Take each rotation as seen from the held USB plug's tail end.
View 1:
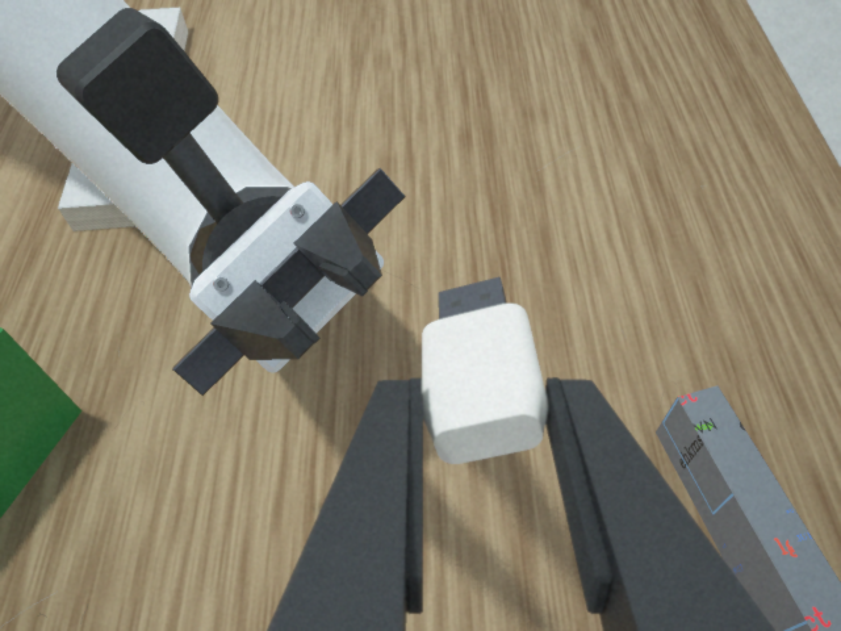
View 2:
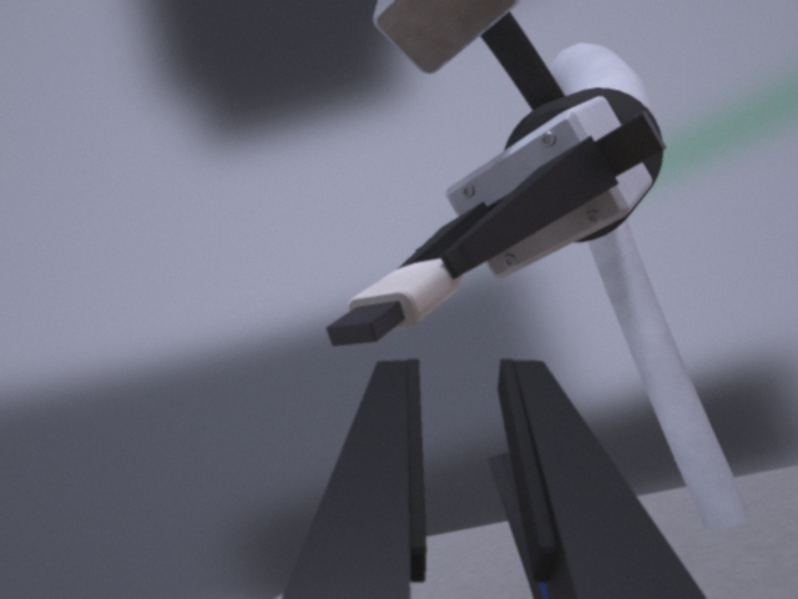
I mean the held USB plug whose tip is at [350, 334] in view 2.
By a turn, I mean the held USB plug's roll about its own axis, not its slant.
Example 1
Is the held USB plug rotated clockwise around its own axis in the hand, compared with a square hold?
no
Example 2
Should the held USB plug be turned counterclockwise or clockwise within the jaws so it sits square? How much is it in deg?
clockwise, 16°
